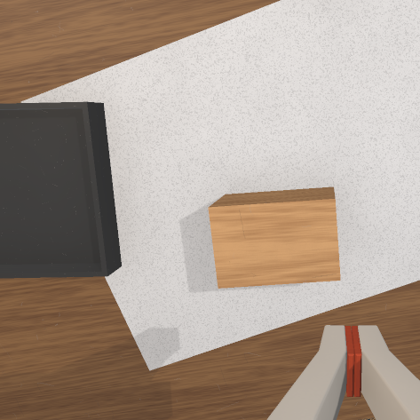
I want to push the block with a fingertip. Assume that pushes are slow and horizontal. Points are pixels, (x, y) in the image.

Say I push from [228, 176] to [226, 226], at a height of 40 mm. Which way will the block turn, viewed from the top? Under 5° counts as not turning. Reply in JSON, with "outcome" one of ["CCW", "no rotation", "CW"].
{"outcome": "CCW"}
